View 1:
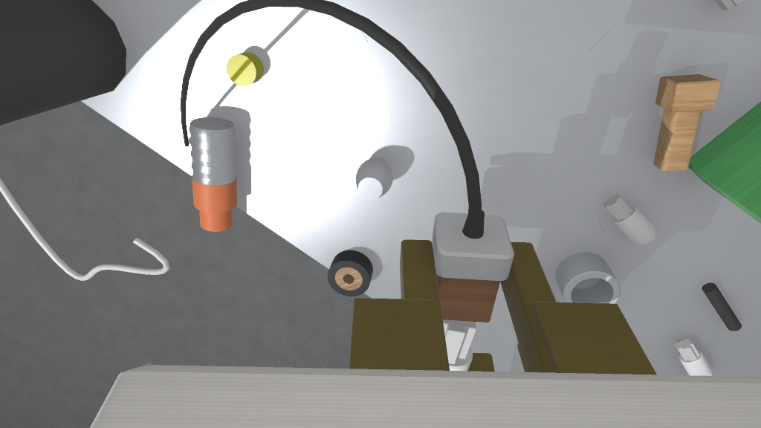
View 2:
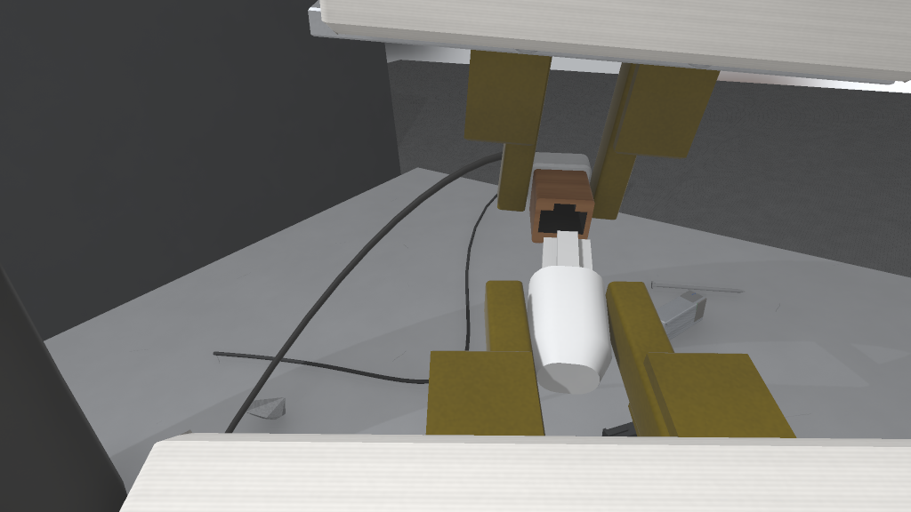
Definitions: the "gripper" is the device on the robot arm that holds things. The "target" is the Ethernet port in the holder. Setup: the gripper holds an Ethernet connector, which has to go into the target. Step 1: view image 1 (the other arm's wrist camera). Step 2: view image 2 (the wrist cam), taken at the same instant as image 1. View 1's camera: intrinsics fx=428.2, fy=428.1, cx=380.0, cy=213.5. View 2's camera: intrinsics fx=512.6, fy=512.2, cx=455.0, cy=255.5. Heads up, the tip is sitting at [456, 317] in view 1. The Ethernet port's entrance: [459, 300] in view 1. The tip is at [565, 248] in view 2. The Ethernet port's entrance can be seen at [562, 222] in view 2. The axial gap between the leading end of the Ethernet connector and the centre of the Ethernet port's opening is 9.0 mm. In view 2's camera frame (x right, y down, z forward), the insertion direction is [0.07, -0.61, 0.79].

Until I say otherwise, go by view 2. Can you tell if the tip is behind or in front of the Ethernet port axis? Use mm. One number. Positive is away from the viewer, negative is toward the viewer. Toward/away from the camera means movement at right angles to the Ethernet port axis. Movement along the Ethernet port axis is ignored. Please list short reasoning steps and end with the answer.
View 2: tip at [565, 248], Ethernet port at [562, 222]
View 1: tip at [456, 317], Ethernet port at [459, 300]
Let g be the gap along the axis, d the offset away from view 2's camera, and s the offset to the right in view 2
s ≈ -0.2 mm
In view 2 it looks 6.7 mm out along the axis: 0.57 g + 0.82 d = 6.7
In view 1 it looks 4.9 mm out along the axis: 0.7 g - 0.71 d + 0.03 s = 4.9
Solving: g = 9.0 mm, d = 1.9 mm
Answer: 1.9

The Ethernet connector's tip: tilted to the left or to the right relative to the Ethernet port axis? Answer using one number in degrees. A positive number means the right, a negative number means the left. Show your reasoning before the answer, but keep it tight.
Tip at [565, 248]
30 mm back along its center line: [567, 332]
If it were straight, that would be at [579, 333]
The difference has a component of 12.1 px to the left
At about 4.8 px/mm, that's 12.1 / 4.8 = 2.5 mm
Its tail end leans asin(2.5 / 30) = 5° that way, so its tip points to the right
Answer: 5

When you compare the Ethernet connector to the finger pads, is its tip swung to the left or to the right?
Right

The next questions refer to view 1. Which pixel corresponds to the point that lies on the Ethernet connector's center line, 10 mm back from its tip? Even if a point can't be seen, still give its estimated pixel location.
[449, 338]

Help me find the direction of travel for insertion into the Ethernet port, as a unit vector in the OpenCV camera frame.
[0.03, -0.82, -0.58]

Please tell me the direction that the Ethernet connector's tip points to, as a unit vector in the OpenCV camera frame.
[0.11, -0.81, -0.58]

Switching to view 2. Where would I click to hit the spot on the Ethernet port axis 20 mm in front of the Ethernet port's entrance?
[569, 269]

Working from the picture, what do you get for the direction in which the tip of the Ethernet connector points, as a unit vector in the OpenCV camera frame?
[0.16, -0.61, 0.78]

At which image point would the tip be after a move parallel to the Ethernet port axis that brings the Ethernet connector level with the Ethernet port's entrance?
[562, 228]

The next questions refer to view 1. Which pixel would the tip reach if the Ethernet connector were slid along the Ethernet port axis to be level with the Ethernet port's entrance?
[460, 295]
